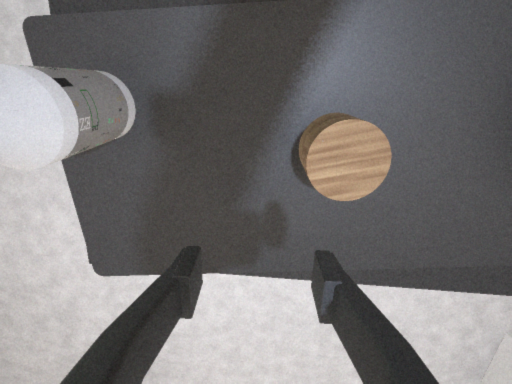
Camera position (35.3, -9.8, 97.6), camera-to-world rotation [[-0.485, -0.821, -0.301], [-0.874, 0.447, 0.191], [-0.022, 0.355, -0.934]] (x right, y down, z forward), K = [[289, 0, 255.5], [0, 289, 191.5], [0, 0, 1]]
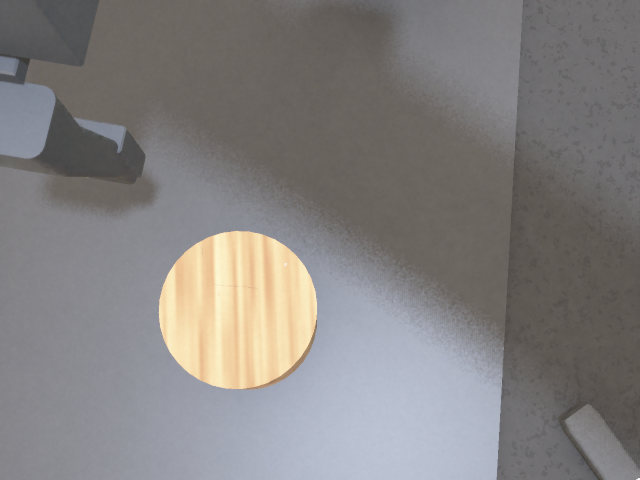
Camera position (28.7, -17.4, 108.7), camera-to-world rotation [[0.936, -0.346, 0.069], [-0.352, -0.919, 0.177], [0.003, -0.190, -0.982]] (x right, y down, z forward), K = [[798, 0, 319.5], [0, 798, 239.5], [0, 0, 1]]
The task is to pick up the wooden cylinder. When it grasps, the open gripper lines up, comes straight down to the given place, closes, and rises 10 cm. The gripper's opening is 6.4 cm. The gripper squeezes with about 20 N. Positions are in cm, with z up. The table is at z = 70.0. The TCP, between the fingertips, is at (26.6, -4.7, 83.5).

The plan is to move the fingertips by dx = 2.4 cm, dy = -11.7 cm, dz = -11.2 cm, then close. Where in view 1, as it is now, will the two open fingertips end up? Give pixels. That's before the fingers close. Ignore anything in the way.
(329, 109) and (405, 111)

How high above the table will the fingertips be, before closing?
2.3 cm

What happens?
A finger hits the wooden cylinder on the way in.

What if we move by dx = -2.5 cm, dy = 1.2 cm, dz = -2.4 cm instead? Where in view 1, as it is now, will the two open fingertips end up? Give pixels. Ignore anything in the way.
(213, 278) and (306, 282)

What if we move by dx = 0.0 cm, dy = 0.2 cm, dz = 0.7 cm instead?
(196, 274) and (311, 278)

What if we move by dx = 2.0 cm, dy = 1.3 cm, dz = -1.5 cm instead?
(171, 235) and (275, 238)

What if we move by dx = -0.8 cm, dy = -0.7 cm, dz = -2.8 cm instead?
(226, 245) and (321, 248)
